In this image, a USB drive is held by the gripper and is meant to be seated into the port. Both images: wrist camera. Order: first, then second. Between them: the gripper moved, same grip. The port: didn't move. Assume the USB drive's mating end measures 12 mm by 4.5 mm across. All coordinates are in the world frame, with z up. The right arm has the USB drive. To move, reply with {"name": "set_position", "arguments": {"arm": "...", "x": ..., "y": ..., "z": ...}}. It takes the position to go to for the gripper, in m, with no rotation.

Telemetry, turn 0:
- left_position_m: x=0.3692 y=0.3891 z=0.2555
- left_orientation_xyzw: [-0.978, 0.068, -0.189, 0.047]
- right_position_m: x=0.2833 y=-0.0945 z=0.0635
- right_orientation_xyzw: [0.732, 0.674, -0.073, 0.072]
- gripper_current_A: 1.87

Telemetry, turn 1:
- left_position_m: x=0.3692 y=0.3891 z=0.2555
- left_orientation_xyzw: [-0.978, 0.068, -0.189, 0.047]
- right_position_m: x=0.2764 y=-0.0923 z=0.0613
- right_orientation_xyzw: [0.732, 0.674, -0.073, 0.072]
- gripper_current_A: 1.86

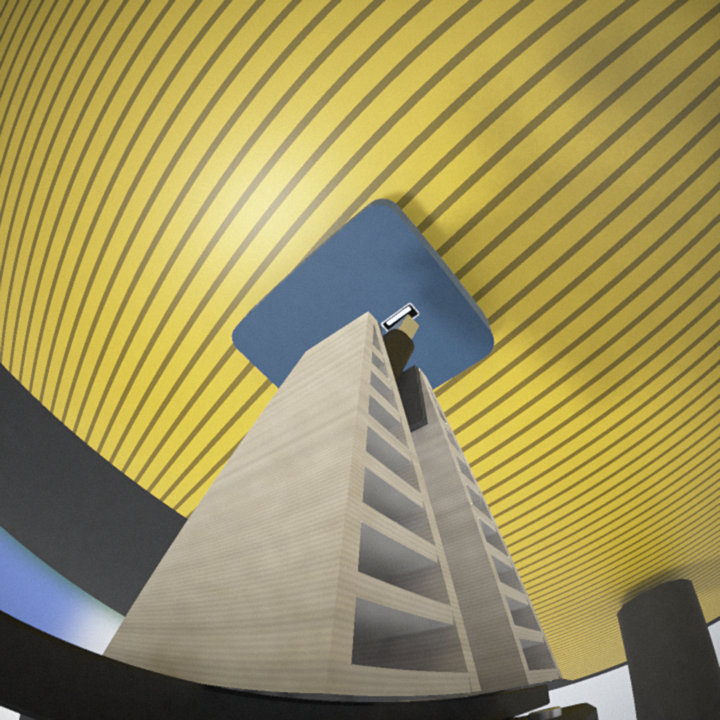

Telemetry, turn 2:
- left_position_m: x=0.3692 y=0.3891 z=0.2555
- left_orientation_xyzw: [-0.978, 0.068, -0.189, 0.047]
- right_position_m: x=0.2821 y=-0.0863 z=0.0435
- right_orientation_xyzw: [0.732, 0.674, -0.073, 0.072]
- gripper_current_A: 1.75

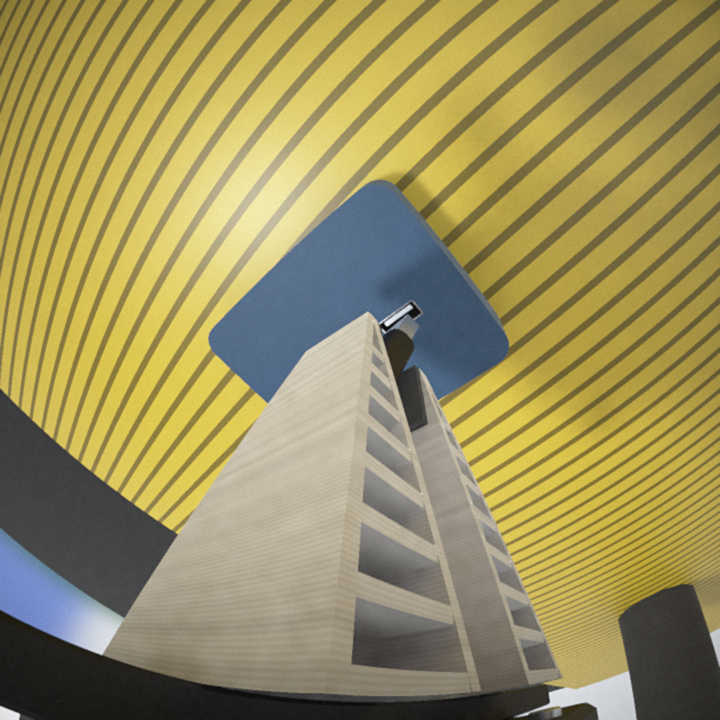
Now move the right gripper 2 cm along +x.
{"name": "set_position", "arguments": {"arm": "right", "x": 0.3021, "y": -0.0863, "z": 0.0435}}
